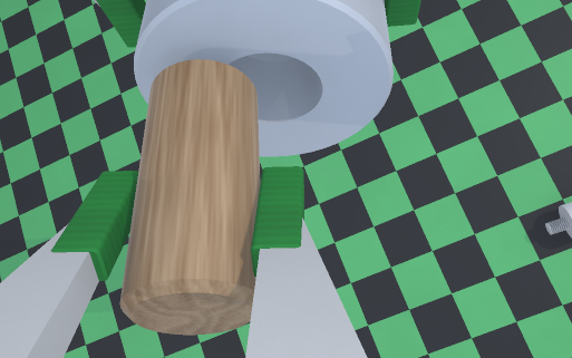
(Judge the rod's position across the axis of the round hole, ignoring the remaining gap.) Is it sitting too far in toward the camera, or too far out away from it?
Too far in toward the camera

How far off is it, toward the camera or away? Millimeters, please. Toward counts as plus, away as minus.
+1.3 mm

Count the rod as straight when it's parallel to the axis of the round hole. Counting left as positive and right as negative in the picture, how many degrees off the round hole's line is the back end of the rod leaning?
-3.1°

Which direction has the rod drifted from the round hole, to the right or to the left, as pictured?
It has drifted to the left.

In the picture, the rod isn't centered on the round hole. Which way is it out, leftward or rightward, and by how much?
Leftward, 18.5 mm

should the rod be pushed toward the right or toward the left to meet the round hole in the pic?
toward the right

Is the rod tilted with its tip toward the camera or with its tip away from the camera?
It's tilted 4.6° with its tip away from the camera.

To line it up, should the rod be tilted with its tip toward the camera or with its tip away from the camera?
Tilt it 4.6° with its tip toward the camera.

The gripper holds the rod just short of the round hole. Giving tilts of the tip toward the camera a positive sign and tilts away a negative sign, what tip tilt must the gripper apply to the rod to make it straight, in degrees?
+4.6°
